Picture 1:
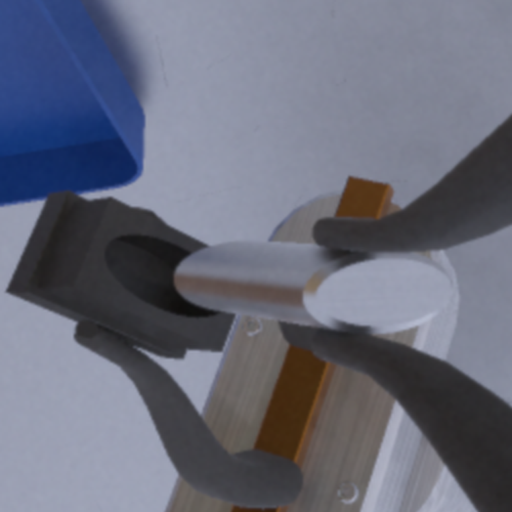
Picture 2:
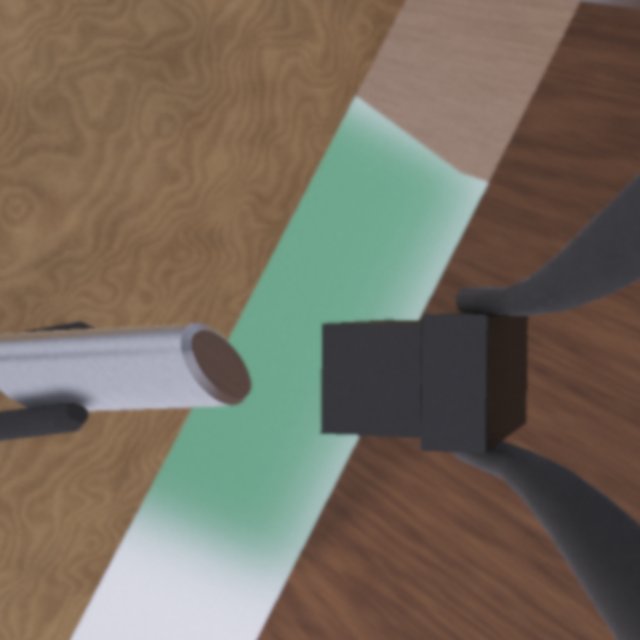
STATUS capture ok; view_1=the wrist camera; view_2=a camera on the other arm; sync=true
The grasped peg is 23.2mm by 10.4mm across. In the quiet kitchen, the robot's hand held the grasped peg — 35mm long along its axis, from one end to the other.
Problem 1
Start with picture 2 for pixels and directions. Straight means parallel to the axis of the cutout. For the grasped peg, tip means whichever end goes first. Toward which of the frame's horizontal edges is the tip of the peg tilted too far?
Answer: Toward the top edge
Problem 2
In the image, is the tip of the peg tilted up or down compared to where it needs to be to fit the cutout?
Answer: up
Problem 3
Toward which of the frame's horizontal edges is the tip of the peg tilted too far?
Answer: Toward the top edge
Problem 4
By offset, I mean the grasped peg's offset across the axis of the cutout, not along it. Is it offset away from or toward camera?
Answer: Toward
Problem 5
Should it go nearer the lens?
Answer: No
